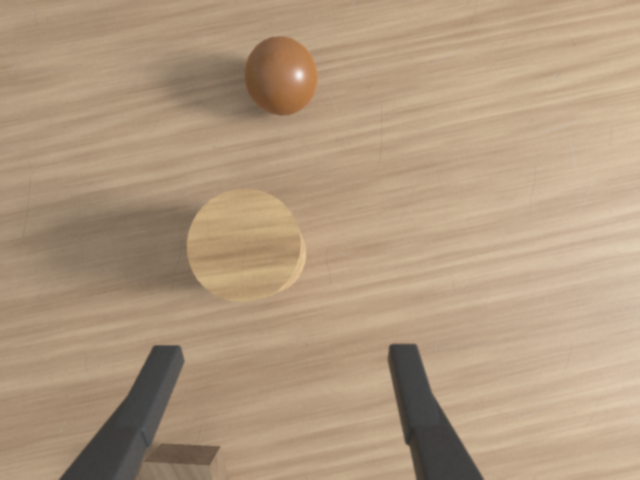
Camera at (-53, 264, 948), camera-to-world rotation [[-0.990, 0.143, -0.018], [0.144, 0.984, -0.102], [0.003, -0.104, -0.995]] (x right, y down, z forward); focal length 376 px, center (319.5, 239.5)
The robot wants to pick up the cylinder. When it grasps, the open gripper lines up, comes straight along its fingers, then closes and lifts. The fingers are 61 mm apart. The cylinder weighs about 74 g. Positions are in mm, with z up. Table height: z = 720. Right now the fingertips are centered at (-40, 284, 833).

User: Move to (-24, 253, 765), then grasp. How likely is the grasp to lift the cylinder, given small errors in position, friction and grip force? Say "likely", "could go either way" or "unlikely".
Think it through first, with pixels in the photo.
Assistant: Open fingertips: (192, 264) and (318, 264)
Their height above the table: 45 mm
Way in: clear.
The fingers overlap it by 21 mm from their tips.
Width at the pads: 48 mm
Once gripped, the pads press on it about 15° from head-on.
Weight: about 74 g
Center of mass: (255, 249)
The pads can hold that.
Answer: likely

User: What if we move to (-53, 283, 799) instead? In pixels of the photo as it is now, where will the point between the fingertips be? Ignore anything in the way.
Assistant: (326, 327)

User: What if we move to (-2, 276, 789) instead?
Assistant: (202, 323)

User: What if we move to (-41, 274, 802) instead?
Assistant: (291, 309)
